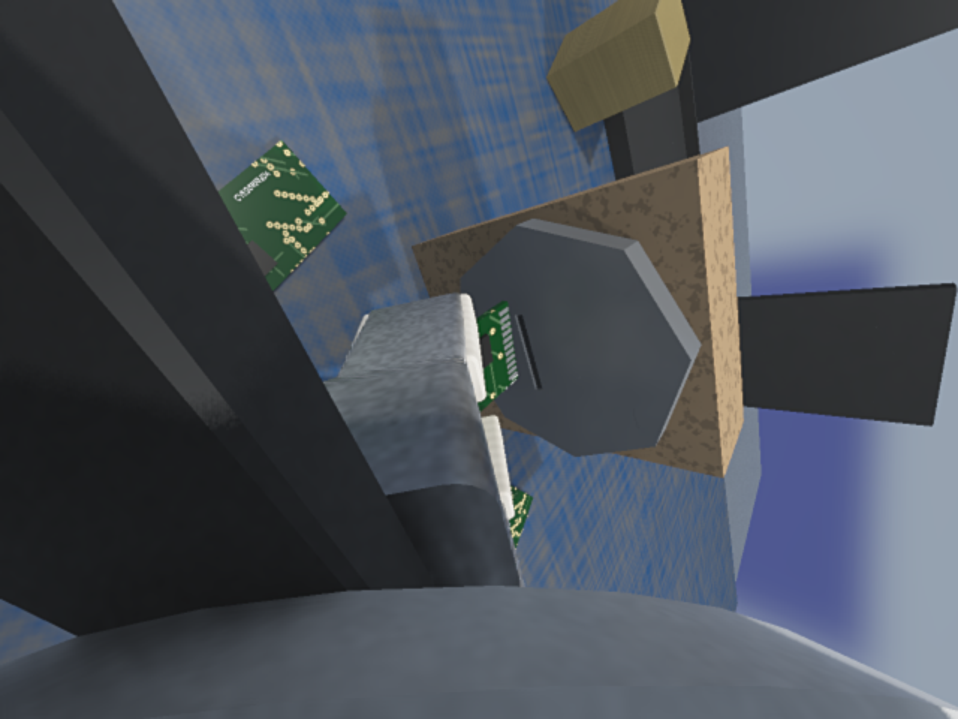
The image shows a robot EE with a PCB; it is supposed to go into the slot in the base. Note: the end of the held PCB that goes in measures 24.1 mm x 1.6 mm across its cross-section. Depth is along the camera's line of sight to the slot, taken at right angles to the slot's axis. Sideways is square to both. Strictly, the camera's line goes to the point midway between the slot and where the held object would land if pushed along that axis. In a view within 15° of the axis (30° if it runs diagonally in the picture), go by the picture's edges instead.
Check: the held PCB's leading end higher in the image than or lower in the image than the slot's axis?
higher
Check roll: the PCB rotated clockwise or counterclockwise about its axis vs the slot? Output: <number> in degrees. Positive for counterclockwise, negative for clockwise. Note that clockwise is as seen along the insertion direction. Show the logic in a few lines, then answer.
Across its leading end, its midline runs from (505,300) to (516,376)
Matched to the slot, that would run from (497,300) to (523,378)
So it's rolled about 13° clockwise
=> -13
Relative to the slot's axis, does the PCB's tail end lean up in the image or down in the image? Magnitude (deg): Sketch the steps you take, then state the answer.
Leading end at (511,341)
10 mm back along its center line: (488,359)
If it were straight, that would be at (488,357)
The difference has a component of 1.4 px down in the image
At about 3.91 px/mm, that's 1.4 / 3.91 = 0.4 mm
Its tail end leans asin(0.4 / 10) = 2° that way, so its leading end points up in the image
=> down, 2°
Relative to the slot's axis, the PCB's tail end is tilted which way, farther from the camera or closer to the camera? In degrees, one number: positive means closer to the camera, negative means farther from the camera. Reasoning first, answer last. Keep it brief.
Leading end at (511,341)
10 mm back along its center line: (488,359)
If it were straight, that would be at (488,357)
The difference has a component of 1.4 px farther from the camera
At about 2.5 px/mm, that's 1.4 / 2.5 = 0.6 mm
Its tail end leans asin(0.6 / 10) = 3° that way, so its leading end points closer to the camera
=> -3
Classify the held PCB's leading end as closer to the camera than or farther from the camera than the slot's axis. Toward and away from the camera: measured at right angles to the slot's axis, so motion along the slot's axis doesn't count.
closer
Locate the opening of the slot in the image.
(529,353)
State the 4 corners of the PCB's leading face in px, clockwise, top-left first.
(503,300), (508,301), (518,377), (513,376)
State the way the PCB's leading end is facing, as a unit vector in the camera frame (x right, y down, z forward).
[0.64, -0.50, 0.58]
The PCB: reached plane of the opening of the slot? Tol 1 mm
no
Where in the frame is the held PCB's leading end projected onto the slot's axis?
(511,367)
